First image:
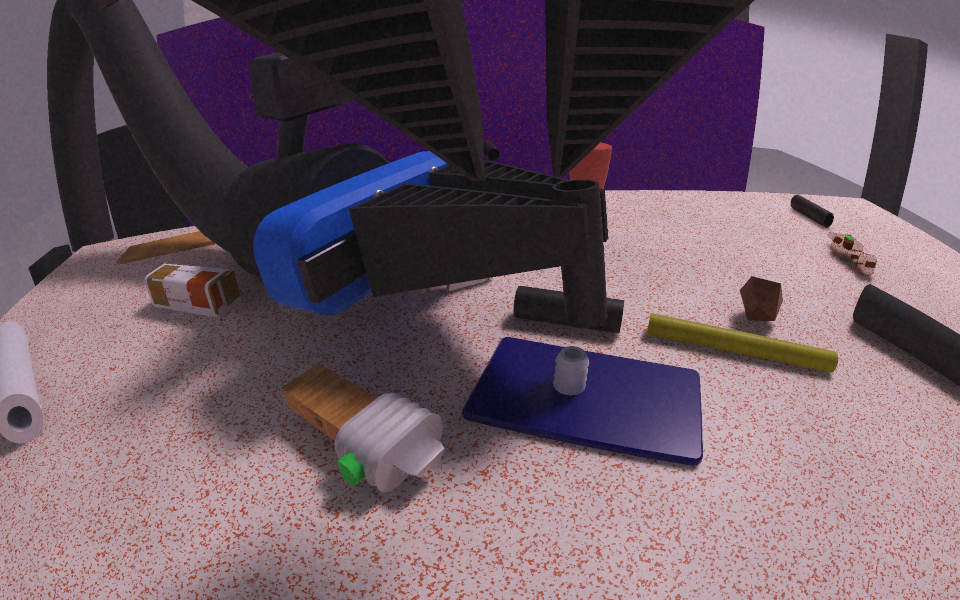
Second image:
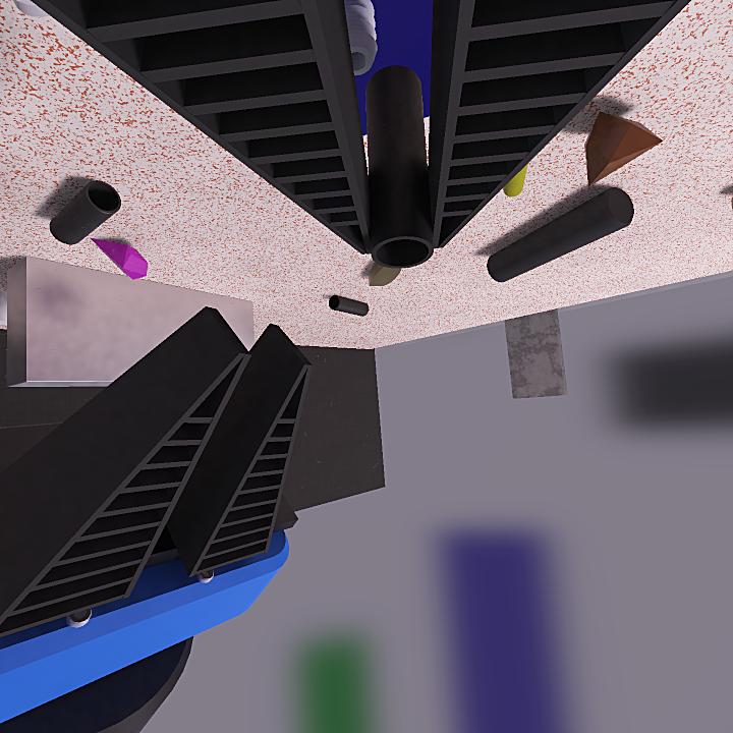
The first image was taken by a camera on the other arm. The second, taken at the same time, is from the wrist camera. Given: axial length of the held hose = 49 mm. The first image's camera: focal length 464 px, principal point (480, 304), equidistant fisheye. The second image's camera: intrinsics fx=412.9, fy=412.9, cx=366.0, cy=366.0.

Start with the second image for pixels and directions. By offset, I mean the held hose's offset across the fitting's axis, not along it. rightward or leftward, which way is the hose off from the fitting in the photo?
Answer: rightward
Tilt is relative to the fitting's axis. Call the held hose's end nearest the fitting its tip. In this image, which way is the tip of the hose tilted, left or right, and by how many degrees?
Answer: Right, 2 degrees
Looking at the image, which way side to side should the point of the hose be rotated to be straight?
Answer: Left
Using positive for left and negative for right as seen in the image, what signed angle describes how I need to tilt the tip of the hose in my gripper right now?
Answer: 2°
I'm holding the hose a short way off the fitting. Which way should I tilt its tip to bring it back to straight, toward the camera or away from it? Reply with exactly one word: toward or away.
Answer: toward
